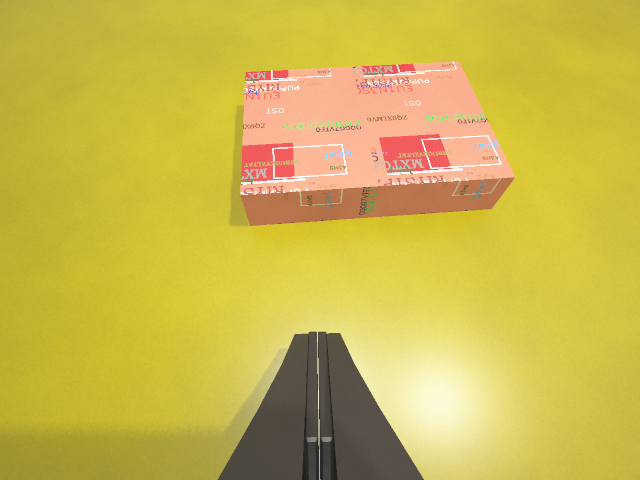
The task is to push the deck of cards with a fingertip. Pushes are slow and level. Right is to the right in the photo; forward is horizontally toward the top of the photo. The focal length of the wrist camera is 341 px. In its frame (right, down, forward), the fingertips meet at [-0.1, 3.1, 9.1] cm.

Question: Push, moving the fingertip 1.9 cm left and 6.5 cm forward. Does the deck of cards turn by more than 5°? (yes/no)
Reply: yes
